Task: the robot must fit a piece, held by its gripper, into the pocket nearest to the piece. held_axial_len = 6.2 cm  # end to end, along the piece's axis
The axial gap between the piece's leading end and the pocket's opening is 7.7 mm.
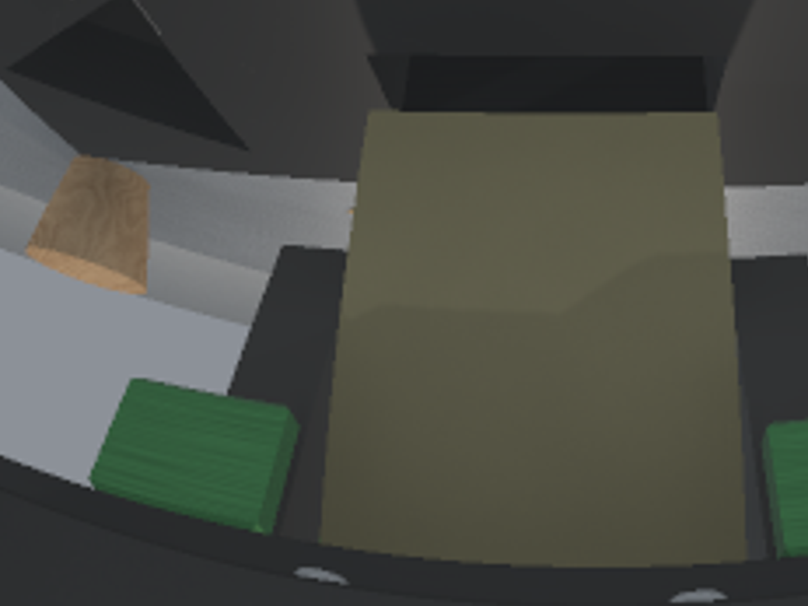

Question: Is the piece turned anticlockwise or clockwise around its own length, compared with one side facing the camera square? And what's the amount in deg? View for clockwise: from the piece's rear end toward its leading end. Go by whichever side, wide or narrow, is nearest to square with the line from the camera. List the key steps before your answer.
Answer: Across its leading end, its midline runs from (385, 142) to (708, 143)
Square to the camera, that would run from (383, 136) to (706, 148)
So it's rolled about 4° anticlockwise
Final answer: anticlockwise, 4 degrees
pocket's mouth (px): (548, 96)
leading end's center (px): (544, 145)
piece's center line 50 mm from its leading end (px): (537, 477)
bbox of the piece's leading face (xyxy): [368, 110, 717, 171]
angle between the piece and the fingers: 23 degrees
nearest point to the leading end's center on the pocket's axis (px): (546, 140)
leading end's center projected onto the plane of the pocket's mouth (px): (546, 101)
